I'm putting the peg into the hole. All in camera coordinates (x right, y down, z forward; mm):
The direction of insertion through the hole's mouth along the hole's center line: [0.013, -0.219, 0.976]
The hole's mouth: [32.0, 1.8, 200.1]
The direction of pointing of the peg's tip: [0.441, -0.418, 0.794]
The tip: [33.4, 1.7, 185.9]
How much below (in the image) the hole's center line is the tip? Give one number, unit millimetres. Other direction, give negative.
-3
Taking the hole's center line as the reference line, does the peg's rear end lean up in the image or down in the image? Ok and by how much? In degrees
Down, 13.5 degrees
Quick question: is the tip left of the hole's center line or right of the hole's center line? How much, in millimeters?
Right, 2 mm
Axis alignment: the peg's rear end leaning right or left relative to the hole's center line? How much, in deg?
Left, 25.5 degrees
